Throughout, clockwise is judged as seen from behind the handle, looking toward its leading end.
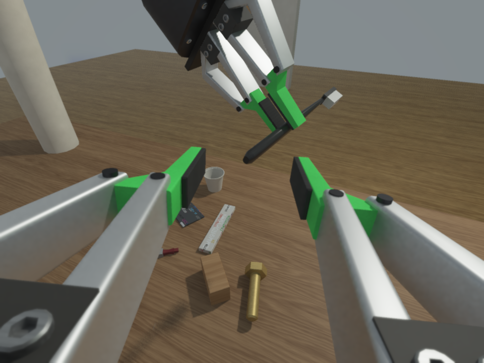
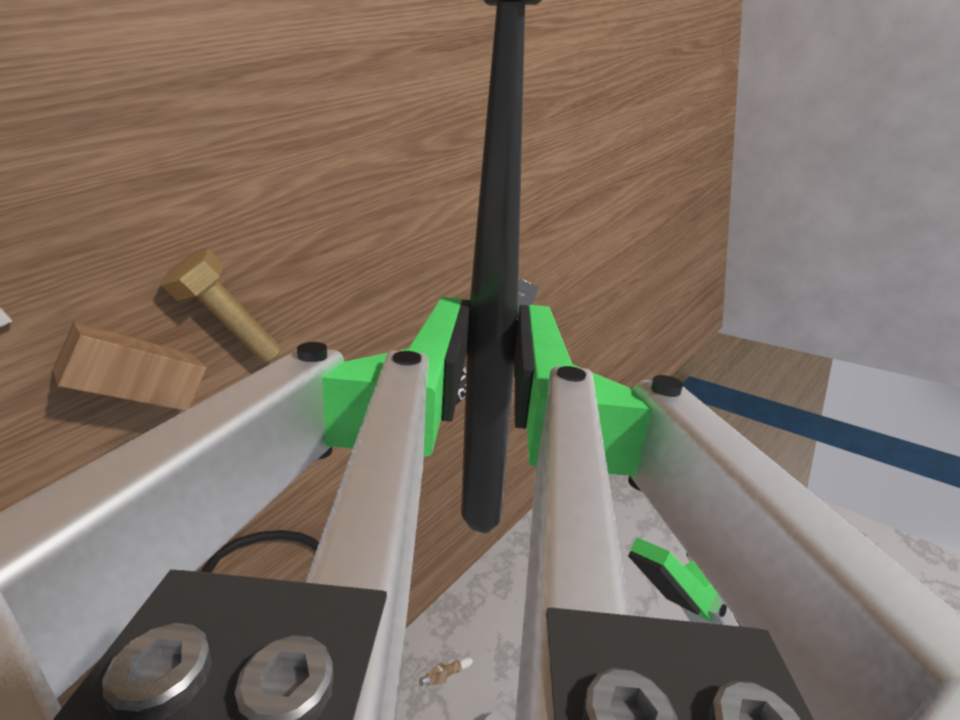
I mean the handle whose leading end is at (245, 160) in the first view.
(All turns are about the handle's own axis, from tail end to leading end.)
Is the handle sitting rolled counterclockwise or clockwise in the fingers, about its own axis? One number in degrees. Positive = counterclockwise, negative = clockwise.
-17

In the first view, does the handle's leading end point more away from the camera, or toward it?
toward

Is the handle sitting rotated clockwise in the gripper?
yes
